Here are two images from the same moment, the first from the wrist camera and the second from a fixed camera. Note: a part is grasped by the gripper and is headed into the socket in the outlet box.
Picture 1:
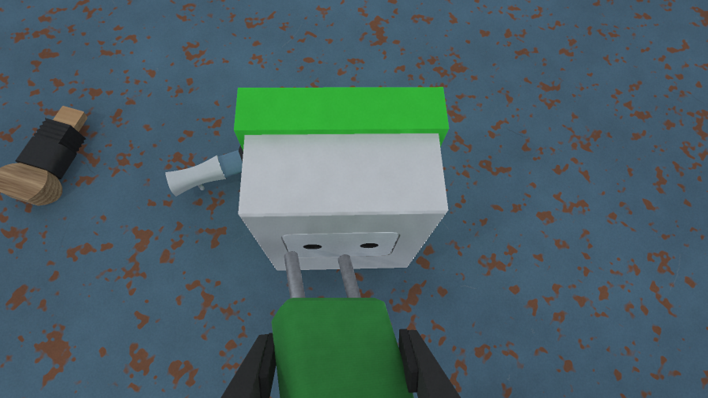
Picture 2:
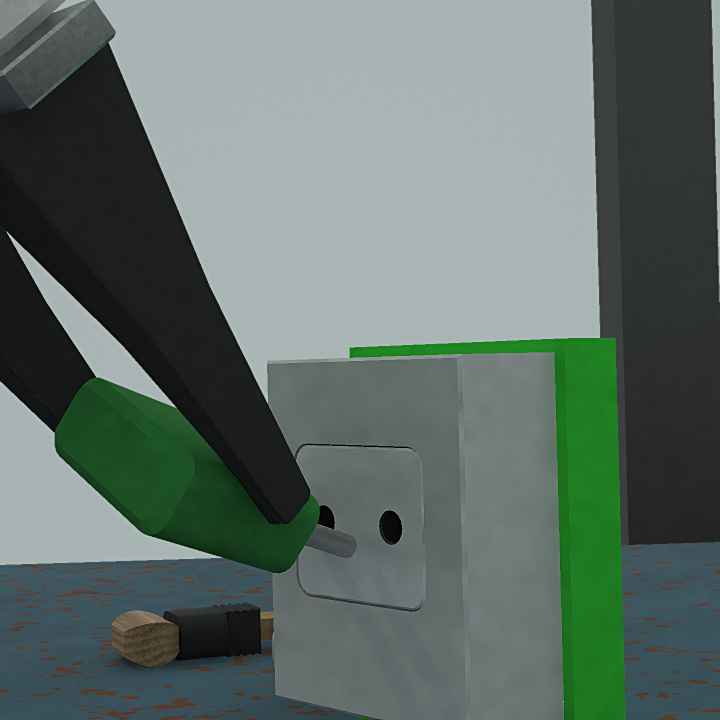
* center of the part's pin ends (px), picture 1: (318, 255)
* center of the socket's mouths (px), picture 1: (340, 246)
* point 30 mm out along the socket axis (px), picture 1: (342, 341)
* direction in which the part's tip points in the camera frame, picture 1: [-0.23, -0.75, 0.62]
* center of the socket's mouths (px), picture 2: (356, 524)
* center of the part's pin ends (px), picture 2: (317, 521)
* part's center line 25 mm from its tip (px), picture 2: (232, 491)
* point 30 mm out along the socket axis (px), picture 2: (226, 539)
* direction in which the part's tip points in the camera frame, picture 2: [0.59, 0.29, 0.76]
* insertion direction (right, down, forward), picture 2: [0.76, -0.02, 0.65]
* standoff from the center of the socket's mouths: 3.1 mm
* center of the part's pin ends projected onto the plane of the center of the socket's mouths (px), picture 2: (330, 520)
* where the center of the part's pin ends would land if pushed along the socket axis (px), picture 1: (318, 246)
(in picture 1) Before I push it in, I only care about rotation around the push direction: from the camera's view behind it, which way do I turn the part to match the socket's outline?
Counterclockwise
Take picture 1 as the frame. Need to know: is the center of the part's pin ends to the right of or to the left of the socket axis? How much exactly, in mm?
7.6 mm left
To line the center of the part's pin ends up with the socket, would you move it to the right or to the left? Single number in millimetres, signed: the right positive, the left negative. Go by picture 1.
7.6
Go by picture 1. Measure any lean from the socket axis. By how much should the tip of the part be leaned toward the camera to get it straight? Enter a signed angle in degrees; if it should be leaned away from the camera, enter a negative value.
18°
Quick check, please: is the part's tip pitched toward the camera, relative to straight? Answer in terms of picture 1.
No
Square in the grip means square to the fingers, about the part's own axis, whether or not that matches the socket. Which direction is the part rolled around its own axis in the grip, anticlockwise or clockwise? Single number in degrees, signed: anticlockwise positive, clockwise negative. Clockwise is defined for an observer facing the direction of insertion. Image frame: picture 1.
-24
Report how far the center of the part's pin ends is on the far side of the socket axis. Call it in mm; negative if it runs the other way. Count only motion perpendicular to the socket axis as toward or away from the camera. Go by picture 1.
-0.2
